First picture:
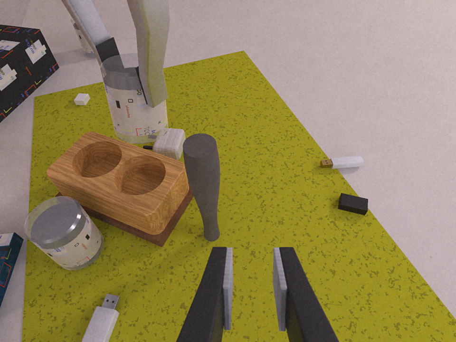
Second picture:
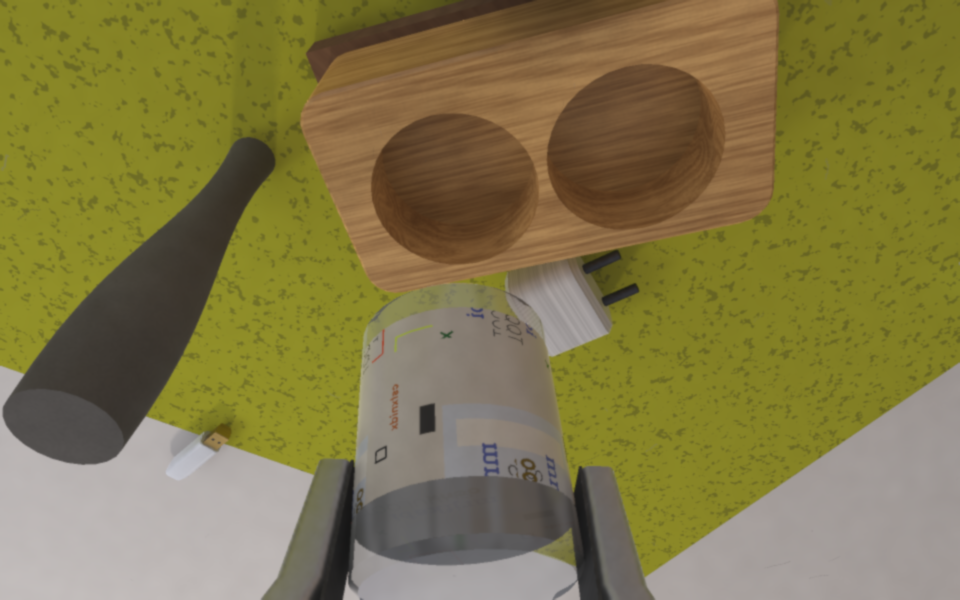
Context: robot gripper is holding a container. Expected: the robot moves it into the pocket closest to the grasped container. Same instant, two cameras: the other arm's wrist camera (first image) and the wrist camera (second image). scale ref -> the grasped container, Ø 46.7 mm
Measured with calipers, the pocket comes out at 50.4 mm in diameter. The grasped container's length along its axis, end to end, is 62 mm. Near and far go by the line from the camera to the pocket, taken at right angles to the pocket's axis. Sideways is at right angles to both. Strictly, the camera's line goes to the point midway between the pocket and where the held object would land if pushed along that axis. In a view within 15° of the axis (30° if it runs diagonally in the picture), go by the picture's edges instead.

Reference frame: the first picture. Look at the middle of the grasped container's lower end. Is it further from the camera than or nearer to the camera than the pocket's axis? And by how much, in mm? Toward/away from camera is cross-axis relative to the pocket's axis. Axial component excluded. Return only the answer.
9 mm further
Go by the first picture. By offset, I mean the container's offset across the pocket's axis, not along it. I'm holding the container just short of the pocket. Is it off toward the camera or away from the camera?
It's off away from the camera.
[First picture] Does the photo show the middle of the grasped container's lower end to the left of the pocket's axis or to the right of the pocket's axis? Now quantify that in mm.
16 mm right
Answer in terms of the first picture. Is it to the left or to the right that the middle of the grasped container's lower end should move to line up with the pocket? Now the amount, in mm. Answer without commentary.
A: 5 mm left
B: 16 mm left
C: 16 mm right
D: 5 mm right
B
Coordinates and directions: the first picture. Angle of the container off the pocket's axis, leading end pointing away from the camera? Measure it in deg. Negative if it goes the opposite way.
-9
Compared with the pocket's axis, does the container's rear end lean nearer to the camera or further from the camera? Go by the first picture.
further
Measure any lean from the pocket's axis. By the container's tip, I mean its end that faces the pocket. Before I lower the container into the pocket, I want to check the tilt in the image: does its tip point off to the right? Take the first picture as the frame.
No
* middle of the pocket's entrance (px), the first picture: [140, 174]
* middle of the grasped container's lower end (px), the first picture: [142, 130]
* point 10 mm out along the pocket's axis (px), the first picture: [137, 167]
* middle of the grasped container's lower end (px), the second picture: [454, 338]
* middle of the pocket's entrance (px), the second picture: [455, 195]
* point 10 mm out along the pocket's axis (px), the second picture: [453, 211]
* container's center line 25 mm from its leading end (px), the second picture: [459, 422]
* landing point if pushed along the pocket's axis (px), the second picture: [460, 246]
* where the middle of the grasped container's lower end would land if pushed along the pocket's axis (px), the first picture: [153, 162]
